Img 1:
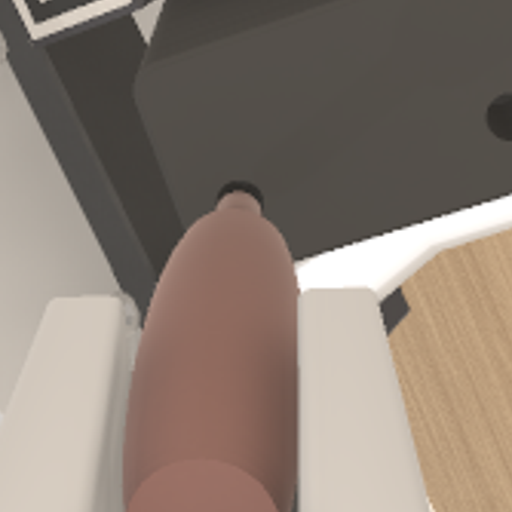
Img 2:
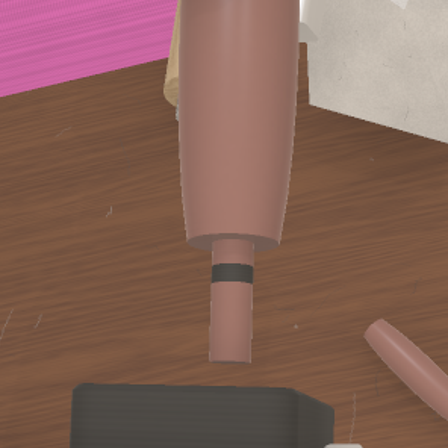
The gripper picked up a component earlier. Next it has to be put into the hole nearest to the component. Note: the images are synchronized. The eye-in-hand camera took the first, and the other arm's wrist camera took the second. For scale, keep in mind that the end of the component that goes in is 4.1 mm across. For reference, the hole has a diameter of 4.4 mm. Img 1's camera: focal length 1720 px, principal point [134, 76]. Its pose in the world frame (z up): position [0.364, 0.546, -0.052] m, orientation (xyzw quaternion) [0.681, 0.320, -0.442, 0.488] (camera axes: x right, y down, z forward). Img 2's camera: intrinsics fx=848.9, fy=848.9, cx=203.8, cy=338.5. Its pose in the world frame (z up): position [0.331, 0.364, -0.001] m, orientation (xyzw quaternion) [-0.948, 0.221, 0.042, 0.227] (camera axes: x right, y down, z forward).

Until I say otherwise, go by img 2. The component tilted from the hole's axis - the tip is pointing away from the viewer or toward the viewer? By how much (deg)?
0°
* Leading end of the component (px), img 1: [238, 212]
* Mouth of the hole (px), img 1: [240, 203]
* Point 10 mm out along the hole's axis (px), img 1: [235, 242]
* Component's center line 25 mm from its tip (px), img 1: [226, 325]
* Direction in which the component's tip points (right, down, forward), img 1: [0.10, -0.26, 0.96]
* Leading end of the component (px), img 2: [229, 362]
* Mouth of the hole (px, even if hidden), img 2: [229, 388]
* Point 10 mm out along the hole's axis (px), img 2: [232, 286]
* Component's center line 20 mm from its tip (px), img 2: [235, 161]
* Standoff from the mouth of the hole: 3 mm
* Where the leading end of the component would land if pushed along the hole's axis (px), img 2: [229, 388]
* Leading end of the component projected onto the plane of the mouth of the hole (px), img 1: [240, 203]
